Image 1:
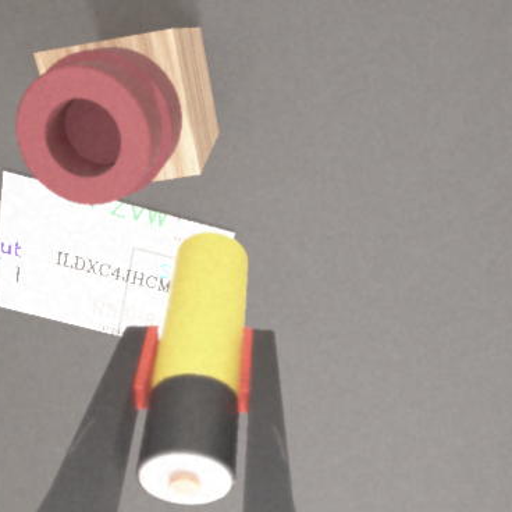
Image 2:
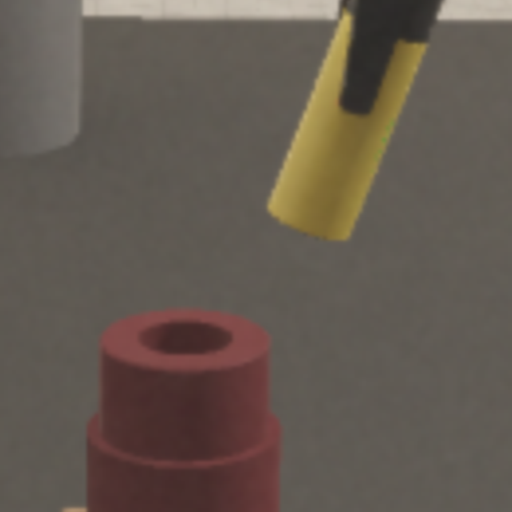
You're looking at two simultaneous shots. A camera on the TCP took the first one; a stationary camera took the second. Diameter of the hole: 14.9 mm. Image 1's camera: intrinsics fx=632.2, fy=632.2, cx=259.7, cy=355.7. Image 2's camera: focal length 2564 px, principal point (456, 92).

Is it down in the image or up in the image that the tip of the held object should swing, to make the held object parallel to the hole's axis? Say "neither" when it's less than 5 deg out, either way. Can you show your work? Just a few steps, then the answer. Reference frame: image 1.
Tip at (211, 260)
50 mm back along its center line: (185, 480)
If it were straight, that would be at (179, 390)
The difference has a component of 102.4 px down in the image
At about 6.12 px/mm, that's 102.4 / 6.12 = 16.7 mm
Its back end leans asin(16.7 / 50) = 20° that way, so its tip points up in the image
Final answer: down
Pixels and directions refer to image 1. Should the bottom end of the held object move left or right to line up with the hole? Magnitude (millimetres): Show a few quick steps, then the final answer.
Tip at (211, 260), hole at (83, 139)
Gap along the axis ≈ 10.2 mm
Pushed straight in, it lands at (215, 244)
Its miss has a component of 123.8 px right
Scale that way ≈ 4.9 px/mm
Offset = 123.8 / 4.9 = 25.3 mm
Final answer: 25.3 mm left
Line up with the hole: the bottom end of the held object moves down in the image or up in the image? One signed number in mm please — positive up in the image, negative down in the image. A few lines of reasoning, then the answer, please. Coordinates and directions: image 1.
Tip at (211, 260), hole at (83, 139)
Gap along the axis ≈ 10.2 mm
Pushed straight in, it lands at (215, 244)
Its miss has a component of 105.1 px down in the image
Scale that way ≈ 4.95 px/mm
Offset = 105.1 / 4.95 = 21.2 mm
Final answer: 21.2
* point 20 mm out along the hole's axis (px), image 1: (52, 158)
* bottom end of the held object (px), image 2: (307, 223)
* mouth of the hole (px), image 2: (185, 337)
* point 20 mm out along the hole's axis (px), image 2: (186, 215)
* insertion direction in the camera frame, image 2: [-0.04, 0.96, 0.26]
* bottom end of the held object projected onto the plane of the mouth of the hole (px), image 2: (306, 281)
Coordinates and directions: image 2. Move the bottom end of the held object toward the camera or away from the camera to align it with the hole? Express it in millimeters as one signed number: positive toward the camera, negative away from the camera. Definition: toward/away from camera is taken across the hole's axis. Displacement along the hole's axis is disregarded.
26.8
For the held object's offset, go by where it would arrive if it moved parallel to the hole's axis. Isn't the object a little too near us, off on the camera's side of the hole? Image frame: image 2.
No
